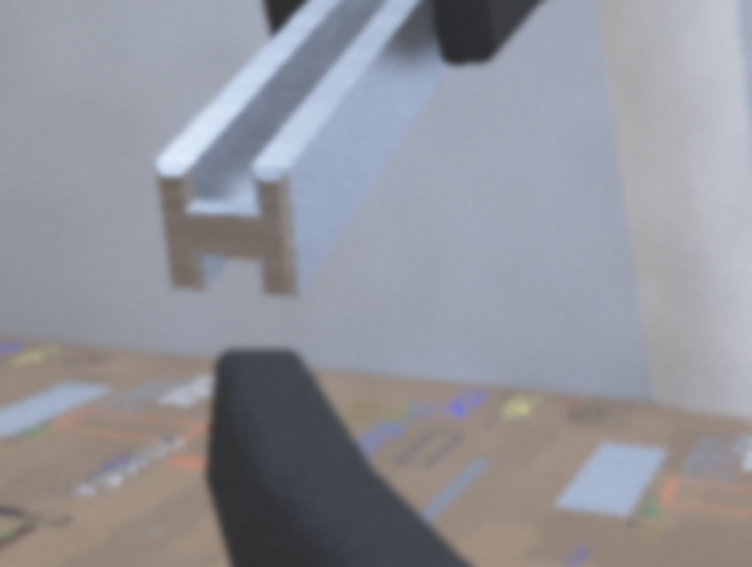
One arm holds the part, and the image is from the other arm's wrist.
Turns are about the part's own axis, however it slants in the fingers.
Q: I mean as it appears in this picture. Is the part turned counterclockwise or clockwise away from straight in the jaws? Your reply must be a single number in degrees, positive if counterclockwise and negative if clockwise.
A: -7
